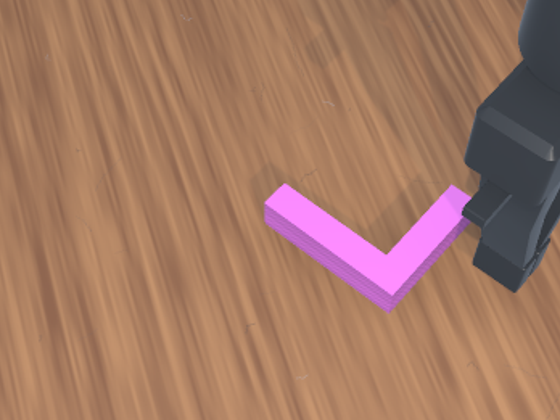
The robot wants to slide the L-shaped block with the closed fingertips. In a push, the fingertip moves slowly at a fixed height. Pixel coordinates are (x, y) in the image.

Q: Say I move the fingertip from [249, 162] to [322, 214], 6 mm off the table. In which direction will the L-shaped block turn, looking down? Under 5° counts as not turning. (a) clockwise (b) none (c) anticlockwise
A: b
